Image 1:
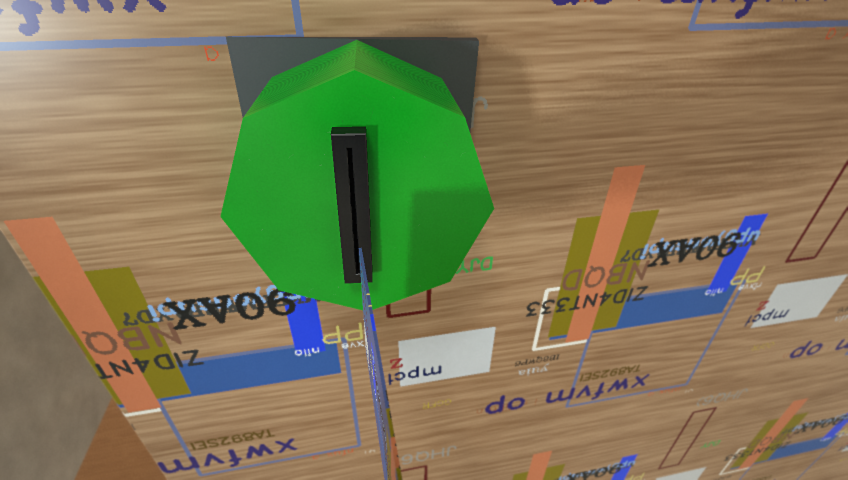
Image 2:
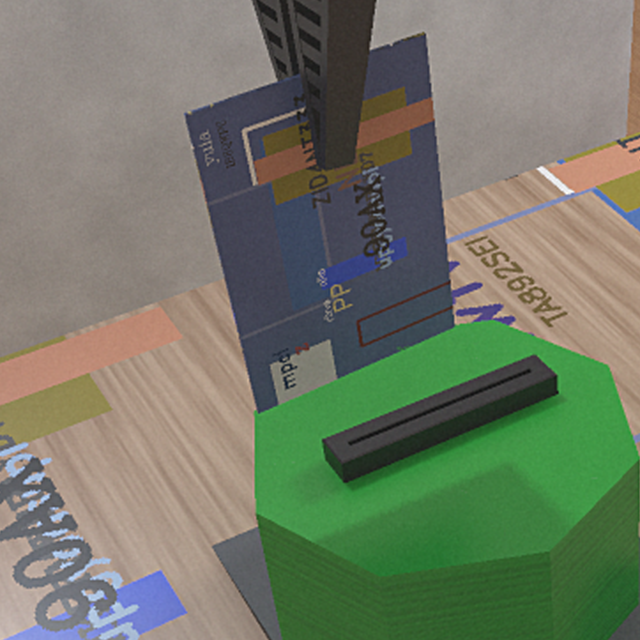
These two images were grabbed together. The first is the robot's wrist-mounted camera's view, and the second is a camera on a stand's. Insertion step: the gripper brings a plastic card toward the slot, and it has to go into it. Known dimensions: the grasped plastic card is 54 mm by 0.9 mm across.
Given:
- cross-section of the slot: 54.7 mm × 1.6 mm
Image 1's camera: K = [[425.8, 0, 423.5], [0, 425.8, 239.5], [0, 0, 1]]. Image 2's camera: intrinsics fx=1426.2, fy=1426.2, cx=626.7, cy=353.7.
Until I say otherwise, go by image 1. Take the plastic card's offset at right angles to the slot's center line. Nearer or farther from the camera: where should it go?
nearer
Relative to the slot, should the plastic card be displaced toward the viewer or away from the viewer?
Toward the viewer
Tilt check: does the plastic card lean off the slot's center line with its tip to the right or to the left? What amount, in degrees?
left, 7 degrees
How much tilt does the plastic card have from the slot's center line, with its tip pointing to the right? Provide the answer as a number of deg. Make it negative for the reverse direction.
-7
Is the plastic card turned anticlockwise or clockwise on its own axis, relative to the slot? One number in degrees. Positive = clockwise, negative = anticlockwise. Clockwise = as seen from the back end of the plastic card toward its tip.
0
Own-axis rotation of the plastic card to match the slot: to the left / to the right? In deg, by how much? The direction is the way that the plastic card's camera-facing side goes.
0 degrees
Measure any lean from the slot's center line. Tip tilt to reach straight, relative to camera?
3° away from the camera.
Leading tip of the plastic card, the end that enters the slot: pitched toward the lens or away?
Toward the lens
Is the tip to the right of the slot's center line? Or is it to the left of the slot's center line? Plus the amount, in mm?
right, 4 mm
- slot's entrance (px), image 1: (354, 217)
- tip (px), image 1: (363, 305)
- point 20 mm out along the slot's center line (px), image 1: (353, 248)
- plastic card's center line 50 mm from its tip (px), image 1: (384, 439)
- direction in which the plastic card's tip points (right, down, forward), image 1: [-0.22, -0.61, 0.76]
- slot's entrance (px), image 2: (442, 405)
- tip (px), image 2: (359, 368)
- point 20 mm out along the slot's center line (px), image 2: (437, 344)
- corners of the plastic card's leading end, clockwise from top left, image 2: (262, 409), (448, 327), (450, 329), (264, 412)
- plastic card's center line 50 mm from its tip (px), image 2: (332, 209)
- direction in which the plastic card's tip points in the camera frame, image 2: [-0.01, 0.72, 0.70]
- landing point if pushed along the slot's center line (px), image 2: (369, 442)
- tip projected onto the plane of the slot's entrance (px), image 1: (363, 265)
